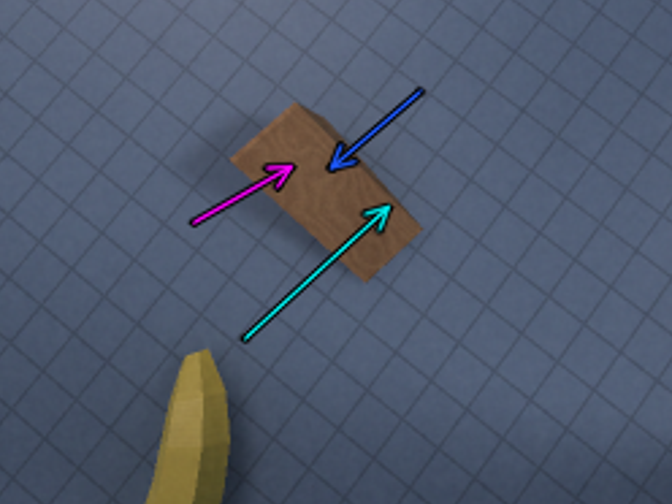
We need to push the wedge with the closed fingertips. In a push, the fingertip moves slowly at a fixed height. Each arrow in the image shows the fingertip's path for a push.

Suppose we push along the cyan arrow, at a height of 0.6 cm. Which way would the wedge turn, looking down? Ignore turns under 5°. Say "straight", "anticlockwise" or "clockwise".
anticlockwise
